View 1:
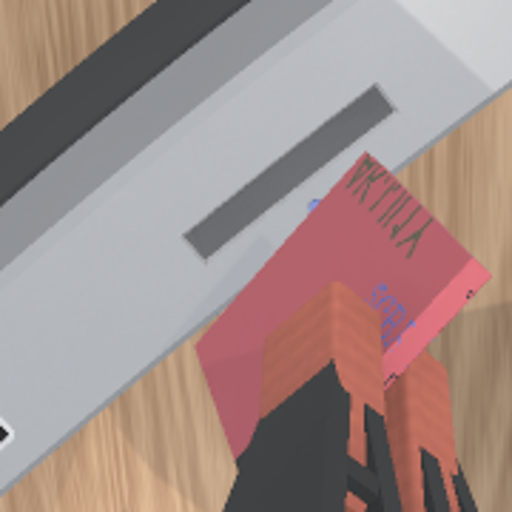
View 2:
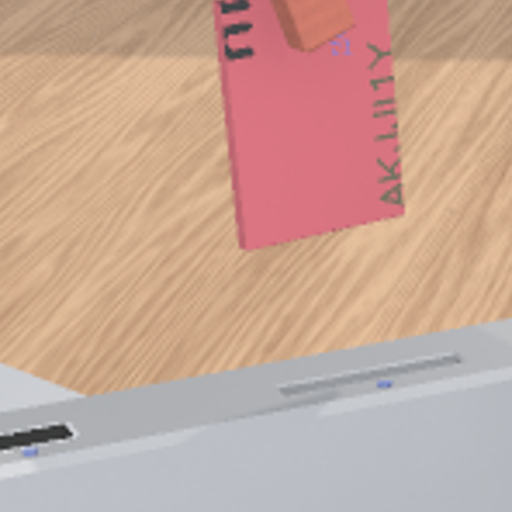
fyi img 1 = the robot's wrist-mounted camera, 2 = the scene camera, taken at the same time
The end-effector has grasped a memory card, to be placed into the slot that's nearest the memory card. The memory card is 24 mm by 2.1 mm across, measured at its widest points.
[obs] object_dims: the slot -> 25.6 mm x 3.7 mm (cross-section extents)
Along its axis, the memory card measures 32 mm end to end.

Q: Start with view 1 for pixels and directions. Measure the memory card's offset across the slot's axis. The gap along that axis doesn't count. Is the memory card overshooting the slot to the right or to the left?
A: left

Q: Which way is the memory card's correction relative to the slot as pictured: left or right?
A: Right

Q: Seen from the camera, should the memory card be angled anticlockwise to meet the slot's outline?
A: No

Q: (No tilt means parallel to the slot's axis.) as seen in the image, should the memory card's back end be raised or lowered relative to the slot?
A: it should be lowered.

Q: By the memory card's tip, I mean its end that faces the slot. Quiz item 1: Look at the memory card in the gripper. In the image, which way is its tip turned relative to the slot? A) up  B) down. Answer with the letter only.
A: B

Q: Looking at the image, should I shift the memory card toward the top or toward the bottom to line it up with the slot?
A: Shift it toward the top of the image.
